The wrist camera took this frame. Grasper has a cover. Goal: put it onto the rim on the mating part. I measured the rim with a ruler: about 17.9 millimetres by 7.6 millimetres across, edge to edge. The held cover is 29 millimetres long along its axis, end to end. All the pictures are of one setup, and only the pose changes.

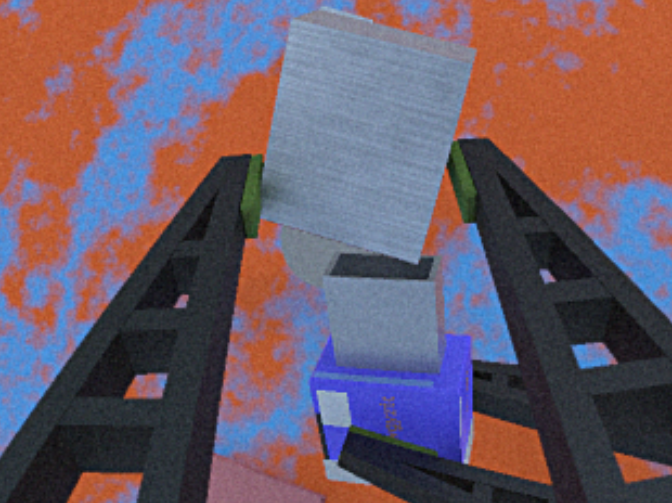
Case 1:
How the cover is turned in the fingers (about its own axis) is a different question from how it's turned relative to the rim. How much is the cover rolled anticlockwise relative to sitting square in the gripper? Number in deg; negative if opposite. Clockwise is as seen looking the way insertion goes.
-13.6
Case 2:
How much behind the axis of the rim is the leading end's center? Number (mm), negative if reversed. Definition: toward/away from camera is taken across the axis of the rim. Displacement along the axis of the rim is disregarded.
-3.3
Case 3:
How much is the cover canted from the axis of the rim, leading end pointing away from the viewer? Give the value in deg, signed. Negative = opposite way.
-3.0
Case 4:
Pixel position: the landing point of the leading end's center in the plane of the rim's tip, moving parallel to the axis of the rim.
[353, 281]

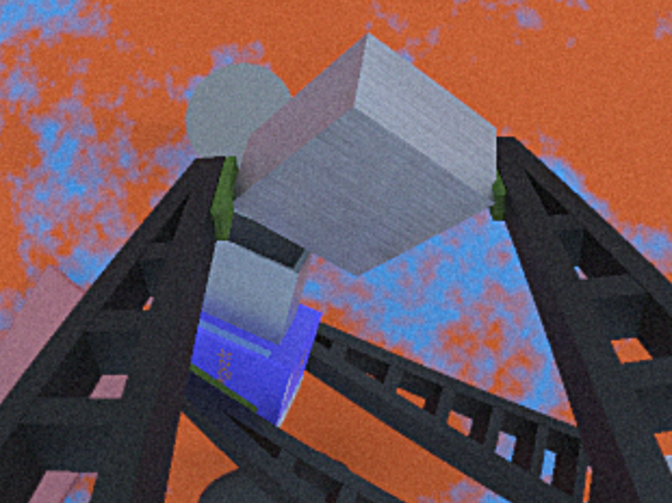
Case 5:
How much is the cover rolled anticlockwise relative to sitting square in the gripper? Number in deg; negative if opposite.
-14.3
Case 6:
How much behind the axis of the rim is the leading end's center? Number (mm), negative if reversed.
+0.5
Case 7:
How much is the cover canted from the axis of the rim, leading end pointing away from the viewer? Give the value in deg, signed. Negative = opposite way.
+14.4
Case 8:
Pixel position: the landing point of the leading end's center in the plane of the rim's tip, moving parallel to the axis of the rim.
[293, 242]

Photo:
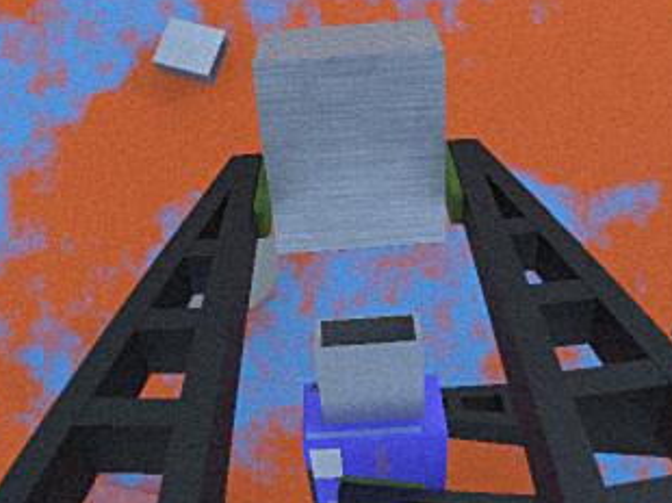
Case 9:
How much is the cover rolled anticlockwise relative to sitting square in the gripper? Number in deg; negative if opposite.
0.0
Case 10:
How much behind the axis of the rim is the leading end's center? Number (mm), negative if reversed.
0.0
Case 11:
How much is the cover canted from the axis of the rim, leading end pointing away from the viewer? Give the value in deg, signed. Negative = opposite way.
0.0
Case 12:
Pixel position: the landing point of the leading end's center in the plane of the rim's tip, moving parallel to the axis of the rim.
[367, 330]

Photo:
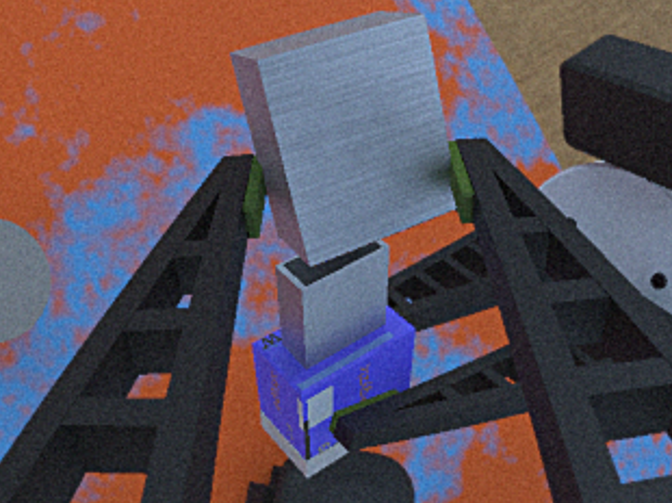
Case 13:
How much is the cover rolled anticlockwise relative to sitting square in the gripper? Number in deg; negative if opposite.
+23.7
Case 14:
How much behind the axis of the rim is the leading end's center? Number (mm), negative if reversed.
-5.9
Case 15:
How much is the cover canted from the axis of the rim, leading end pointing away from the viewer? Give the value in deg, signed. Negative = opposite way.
-13.6
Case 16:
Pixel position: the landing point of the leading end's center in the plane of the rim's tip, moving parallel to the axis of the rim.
[365, 280]

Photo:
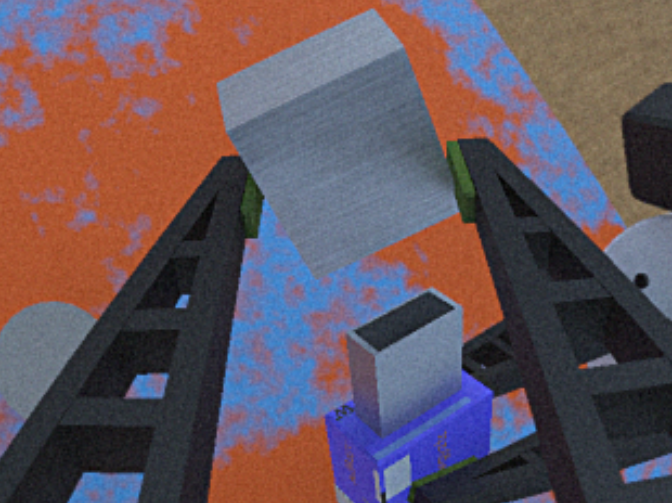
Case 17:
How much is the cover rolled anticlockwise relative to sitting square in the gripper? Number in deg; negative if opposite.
+13.0
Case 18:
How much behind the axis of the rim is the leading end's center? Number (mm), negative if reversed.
+4.7
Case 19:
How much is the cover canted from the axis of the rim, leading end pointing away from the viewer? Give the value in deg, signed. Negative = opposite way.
+12.8
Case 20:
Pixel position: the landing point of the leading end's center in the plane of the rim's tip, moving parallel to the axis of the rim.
[384, 303]

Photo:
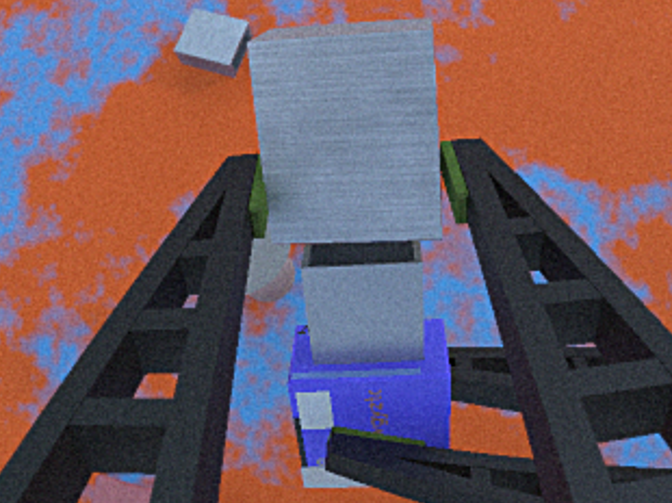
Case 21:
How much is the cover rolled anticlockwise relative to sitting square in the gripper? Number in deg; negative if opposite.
-7.6
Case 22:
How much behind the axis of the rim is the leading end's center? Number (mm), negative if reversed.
-0.2
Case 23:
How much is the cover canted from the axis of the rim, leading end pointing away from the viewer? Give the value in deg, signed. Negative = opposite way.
-6.5
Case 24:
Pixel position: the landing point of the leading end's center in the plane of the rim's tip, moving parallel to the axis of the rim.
[363, 252]

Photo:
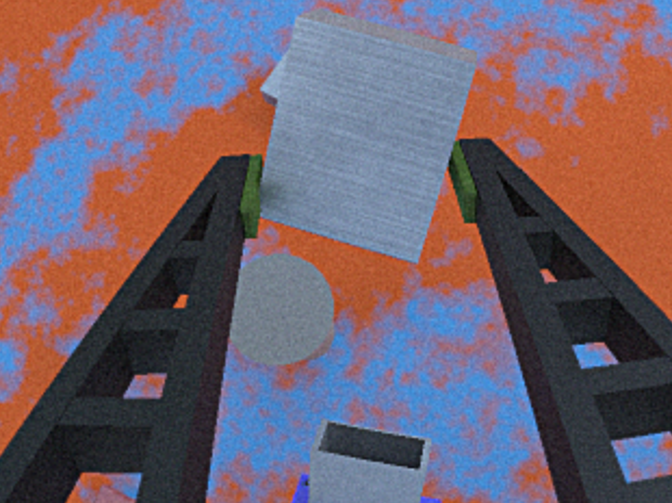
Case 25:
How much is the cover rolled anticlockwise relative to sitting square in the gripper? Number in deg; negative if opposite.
-11.7
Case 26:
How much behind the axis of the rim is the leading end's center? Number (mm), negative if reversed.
+14.2
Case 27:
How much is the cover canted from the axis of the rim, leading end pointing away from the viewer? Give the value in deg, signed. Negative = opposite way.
-5.3
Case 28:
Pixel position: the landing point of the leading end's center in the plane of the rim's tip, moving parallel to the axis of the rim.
[332, 382]

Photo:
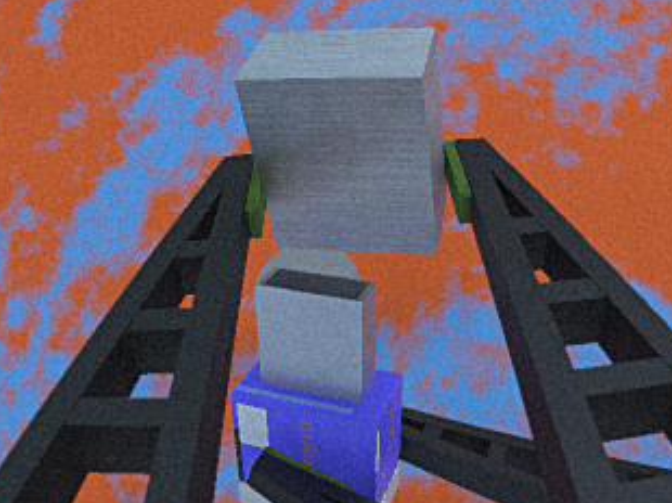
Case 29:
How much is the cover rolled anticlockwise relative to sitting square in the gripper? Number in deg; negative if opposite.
-14.3
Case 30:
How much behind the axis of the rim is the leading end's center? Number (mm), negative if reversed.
-1.4
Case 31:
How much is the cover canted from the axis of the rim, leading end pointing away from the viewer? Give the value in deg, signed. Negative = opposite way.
+19.6
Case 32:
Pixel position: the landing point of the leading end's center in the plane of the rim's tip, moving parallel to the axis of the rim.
[363, 287]
